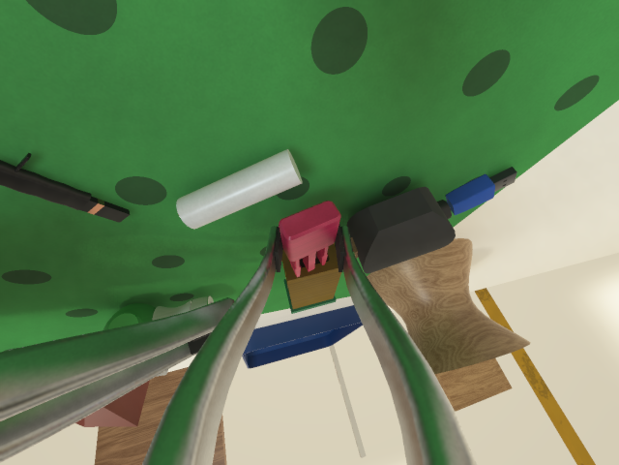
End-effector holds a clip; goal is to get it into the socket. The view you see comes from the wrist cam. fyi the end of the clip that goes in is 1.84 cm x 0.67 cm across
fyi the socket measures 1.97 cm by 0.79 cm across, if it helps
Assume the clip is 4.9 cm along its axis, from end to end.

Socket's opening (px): (310, 258)
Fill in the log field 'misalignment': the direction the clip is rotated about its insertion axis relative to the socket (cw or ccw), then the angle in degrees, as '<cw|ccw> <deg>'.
ccw 11
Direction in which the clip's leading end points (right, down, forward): [-0.02, 0.46, 0.89]
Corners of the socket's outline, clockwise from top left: (291, 256), (326, 248), (330, 260), (295, 269)
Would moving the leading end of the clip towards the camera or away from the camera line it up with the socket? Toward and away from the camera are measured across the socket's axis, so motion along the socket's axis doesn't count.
Away
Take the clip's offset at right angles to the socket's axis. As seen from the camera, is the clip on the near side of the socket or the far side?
near
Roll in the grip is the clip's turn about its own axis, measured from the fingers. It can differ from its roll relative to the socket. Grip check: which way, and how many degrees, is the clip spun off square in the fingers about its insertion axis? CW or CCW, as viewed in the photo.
CCW 26°
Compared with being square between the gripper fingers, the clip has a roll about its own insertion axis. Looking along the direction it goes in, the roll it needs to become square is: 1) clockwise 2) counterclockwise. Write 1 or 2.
1
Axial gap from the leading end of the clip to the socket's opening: 1.9 mm
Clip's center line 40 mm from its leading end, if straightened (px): (308, 226)
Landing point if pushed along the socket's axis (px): (308, 266)
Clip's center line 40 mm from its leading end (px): (309, 229)
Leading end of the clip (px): (308, 265)
